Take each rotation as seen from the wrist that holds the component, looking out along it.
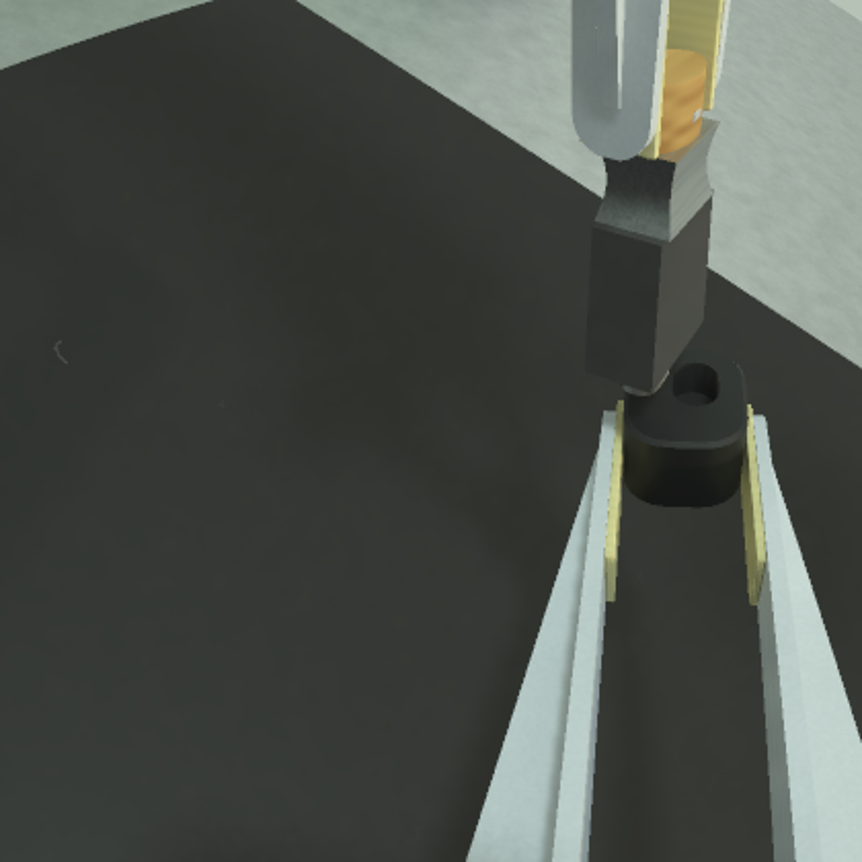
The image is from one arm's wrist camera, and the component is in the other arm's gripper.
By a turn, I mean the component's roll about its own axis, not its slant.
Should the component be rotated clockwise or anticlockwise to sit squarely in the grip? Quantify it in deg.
0°
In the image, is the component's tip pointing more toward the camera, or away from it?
Away
